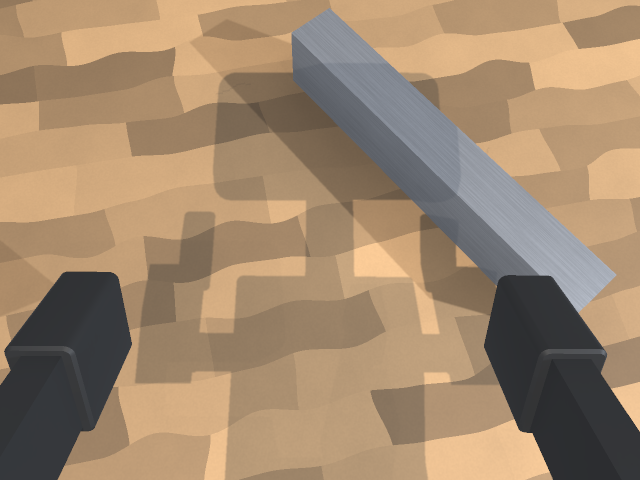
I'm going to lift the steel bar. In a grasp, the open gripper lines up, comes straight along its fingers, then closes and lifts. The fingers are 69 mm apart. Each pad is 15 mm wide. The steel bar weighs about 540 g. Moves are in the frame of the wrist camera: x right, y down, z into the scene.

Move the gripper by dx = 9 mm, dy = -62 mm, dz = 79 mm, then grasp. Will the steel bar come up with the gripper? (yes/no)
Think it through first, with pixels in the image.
Open fingertips: (239, 95) and (441, 98)
Their height above the table: 31 mm
Way in: a finger hits the steel bar at (445, 128).
Answer: no

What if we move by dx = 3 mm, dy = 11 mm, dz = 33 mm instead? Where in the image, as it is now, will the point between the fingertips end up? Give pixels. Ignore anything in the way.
(325, 338)

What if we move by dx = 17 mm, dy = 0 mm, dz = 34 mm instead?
(377, 293)
